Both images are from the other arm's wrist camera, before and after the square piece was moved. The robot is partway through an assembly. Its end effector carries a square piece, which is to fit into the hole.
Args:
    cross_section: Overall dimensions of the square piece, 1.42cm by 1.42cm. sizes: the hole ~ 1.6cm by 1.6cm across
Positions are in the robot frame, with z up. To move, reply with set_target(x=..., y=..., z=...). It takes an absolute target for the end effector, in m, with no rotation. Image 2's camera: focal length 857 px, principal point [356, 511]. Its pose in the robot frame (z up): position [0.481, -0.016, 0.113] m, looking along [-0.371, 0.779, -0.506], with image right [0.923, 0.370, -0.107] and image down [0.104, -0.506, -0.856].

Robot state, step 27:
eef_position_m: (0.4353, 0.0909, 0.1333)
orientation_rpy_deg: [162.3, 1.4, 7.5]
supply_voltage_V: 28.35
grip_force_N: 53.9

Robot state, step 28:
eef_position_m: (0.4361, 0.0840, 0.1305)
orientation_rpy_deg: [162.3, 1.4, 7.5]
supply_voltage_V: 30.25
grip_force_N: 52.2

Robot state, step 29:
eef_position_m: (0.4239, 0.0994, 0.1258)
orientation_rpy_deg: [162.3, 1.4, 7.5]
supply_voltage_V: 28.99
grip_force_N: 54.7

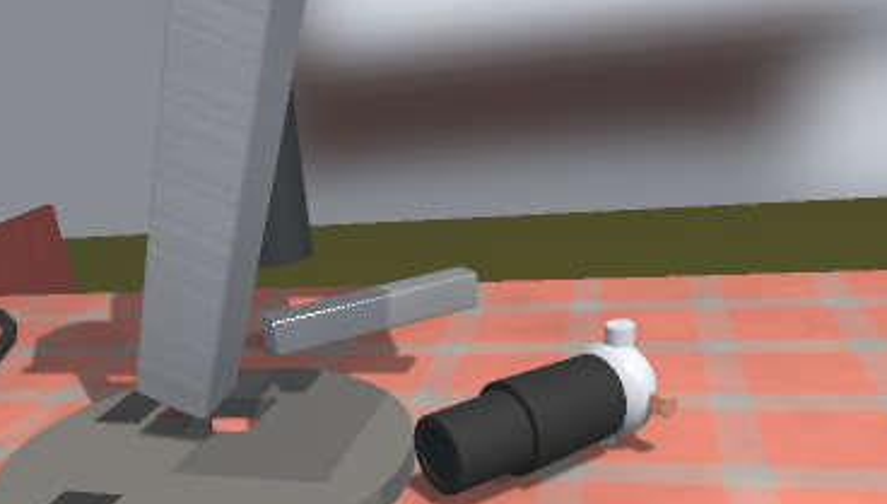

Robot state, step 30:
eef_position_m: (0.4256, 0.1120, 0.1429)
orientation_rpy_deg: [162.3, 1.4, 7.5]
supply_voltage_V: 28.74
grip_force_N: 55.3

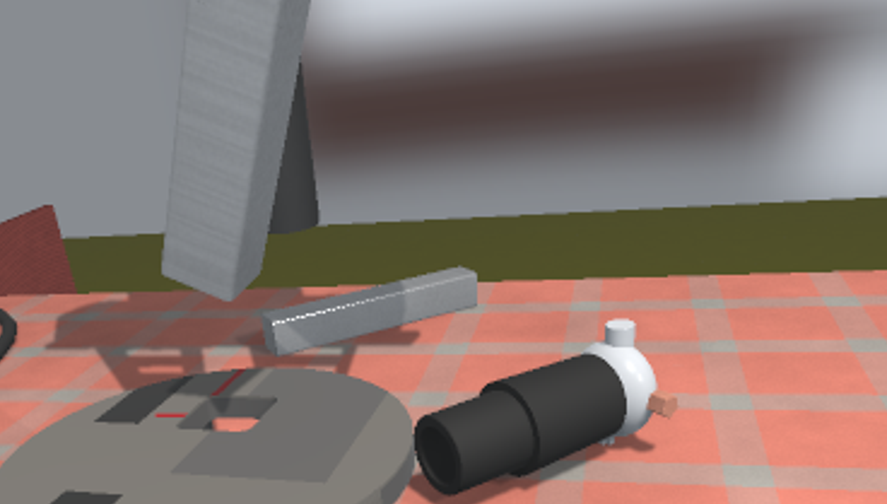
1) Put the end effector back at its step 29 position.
set_target(x=0.4239, y=0.0994, z=0.1258)
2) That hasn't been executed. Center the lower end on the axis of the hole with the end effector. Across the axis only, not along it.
set_target(x=0.4259, y=0.1075, z=0.1429)
